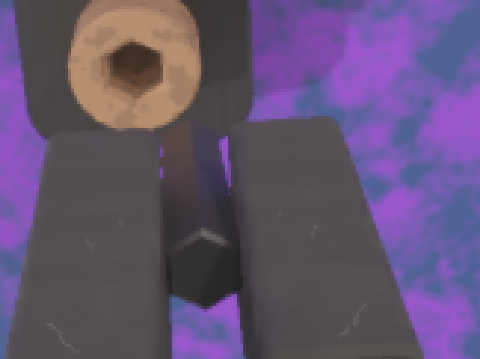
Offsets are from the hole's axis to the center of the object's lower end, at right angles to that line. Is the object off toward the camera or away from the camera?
away from the camera

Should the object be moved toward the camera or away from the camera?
toward the camera

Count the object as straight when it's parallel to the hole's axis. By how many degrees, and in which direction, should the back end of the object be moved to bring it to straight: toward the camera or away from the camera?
9°, away from the camera

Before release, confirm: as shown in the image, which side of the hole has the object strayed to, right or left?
Right

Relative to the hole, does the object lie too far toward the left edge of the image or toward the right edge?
It lies too far toward the right edge.
